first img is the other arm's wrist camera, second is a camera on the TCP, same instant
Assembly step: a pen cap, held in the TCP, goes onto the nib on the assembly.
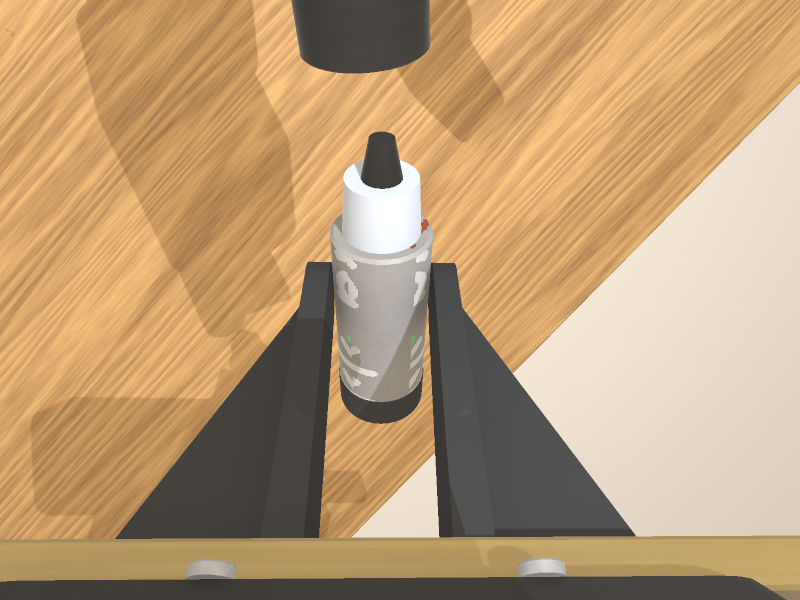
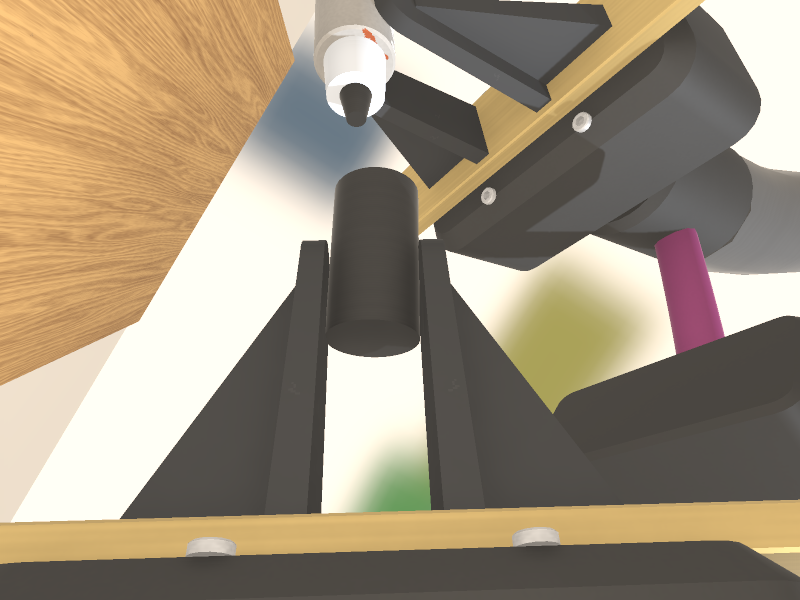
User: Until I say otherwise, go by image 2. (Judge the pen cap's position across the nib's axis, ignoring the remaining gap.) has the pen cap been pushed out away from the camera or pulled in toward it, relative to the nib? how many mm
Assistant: pushed out away from the camera, 5 mm

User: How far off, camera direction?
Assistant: 5 mm too far from the camera.

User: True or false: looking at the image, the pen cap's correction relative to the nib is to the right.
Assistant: False

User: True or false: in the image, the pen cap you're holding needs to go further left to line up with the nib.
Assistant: True

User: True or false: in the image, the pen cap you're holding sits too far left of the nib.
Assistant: False

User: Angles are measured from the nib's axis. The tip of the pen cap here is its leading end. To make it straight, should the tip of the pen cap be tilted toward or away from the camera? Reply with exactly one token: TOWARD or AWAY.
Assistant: AWAY

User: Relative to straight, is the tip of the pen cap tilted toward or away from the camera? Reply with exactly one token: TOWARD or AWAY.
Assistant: TOWARD

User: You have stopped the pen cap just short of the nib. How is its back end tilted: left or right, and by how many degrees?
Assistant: Left, 3°

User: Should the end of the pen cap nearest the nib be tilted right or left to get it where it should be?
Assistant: left

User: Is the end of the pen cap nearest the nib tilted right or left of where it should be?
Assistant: right
